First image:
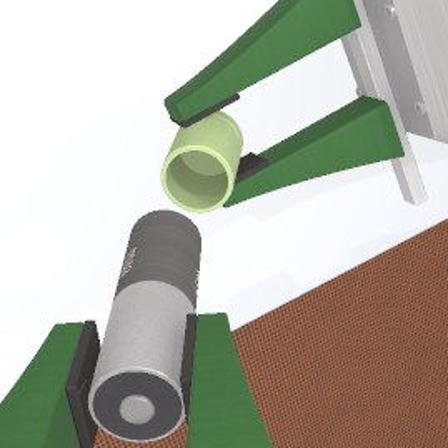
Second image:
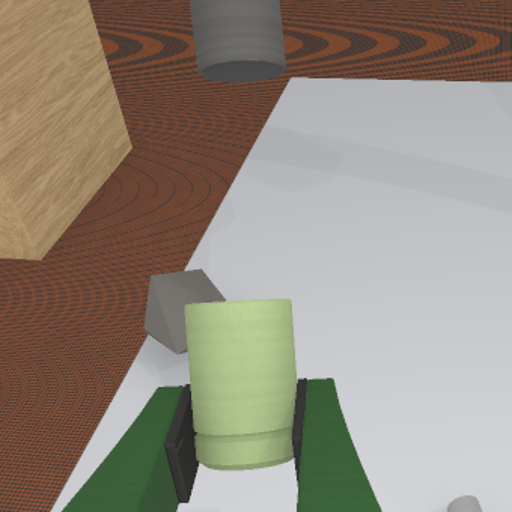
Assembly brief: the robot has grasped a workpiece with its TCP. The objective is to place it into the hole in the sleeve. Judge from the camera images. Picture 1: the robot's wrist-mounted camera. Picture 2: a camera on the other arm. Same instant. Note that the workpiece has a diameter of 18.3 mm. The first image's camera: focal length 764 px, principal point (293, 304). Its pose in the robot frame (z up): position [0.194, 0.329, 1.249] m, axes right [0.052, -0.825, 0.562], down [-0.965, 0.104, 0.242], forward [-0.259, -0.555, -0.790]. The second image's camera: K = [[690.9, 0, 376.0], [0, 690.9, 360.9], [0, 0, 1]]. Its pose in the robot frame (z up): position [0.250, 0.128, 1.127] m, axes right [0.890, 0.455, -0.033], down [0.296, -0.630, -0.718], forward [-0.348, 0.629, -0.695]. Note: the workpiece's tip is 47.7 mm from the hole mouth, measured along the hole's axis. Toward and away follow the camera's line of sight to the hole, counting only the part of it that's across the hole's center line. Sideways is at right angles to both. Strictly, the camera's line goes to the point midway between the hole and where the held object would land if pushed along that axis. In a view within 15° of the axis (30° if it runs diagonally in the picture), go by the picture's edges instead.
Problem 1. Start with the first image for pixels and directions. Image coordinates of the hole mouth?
(196, 180)
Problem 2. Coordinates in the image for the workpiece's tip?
(166, 241)
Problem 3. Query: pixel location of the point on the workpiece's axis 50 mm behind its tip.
(145, 358)
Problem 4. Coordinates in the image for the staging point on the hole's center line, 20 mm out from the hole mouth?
(187, 209)
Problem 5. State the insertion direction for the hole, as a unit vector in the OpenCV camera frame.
[0.04, -0.55, 0.83]
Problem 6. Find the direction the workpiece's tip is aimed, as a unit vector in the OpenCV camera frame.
[-0.06, -0.54, 0.84]
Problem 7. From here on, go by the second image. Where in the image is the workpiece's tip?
(242, 73)
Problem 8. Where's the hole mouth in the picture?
(238, 301)
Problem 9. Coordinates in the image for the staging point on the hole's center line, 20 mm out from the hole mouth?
(231, 208)
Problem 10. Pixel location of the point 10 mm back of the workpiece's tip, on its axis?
(237, 22)
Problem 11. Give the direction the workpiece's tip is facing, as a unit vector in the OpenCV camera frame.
[0.08, 0.98, 0.17]
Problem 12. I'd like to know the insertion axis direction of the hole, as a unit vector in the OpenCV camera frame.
[0.06, 1.00, 0.08]
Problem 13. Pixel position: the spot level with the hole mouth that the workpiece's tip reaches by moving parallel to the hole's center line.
(259, 300)
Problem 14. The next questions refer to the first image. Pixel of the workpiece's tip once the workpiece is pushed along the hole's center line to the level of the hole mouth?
(193, 166)
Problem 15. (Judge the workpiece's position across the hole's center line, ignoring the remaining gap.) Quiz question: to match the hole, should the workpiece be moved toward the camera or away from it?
Away from it
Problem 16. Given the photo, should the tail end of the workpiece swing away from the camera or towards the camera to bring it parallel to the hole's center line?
Away
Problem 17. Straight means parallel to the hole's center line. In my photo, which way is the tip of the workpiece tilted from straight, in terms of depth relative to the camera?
Away from the camera
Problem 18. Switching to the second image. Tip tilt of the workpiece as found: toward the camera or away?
As found, the tip is tilted 4.8° away from the camera.
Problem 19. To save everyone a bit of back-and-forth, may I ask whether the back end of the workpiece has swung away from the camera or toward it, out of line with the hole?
Toward
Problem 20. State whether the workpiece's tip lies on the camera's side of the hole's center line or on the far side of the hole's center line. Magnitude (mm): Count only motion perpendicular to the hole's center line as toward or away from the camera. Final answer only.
Camera's side, 2 mm
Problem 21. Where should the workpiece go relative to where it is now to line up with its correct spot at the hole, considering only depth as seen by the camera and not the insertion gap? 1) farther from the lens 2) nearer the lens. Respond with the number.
1
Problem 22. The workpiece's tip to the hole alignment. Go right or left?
Left
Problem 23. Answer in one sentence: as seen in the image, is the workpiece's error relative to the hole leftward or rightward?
Its error is rightward.
